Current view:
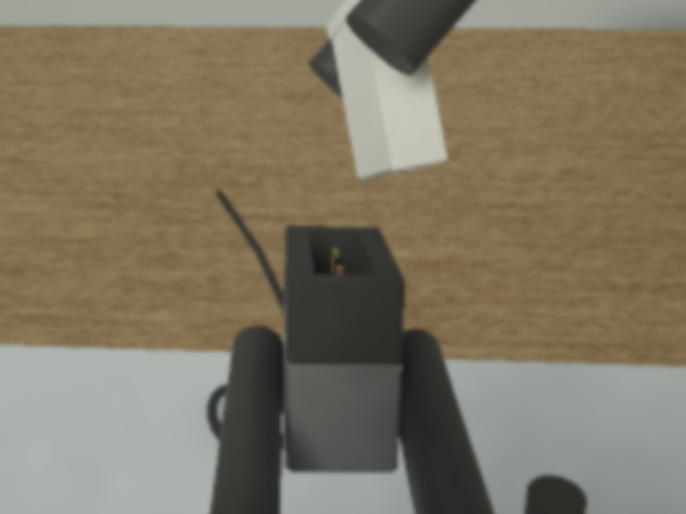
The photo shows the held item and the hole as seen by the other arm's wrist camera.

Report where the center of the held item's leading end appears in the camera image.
(399,171)

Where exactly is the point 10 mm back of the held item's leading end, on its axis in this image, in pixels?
(384,95)

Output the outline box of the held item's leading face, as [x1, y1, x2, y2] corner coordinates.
[358, 161, 447, 179]

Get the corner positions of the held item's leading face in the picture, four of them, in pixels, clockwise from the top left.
(358,179), (392,171), (447,161), (404,171)

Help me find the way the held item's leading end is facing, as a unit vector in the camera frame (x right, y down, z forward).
[0.18, 0.98, -0.07]

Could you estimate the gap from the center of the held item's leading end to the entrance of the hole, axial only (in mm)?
11 mm

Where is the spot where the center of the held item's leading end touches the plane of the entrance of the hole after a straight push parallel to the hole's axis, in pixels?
(396,252)

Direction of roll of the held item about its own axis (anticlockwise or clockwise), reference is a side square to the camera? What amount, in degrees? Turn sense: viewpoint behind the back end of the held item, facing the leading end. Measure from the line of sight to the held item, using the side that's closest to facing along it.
Anticlockwise, 14.7°

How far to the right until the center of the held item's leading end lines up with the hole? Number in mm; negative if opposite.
-7

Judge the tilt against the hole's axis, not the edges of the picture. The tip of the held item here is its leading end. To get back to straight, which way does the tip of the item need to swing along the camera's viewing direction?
Away from the camera

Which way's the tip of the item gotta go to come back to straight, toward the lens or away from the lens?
Away

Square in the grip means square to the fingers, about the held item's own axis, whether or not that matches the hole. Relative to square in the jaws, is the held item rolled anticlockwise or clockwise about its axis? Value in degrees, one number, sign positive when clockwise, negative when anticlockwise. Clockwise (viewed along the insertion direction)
0.0

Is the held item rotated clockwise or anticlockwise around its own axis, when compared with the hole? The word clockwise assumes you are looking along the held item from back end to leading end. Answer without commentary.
Anticlockwise

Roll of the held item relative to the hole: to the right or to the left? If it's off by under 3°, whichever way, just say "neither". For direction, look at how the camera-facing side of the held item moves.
Right

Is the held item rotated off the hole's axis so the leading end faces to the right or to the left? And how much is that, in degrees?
Right, 12.4°

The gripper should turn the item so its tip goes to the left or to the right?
So the tip goes to the left.
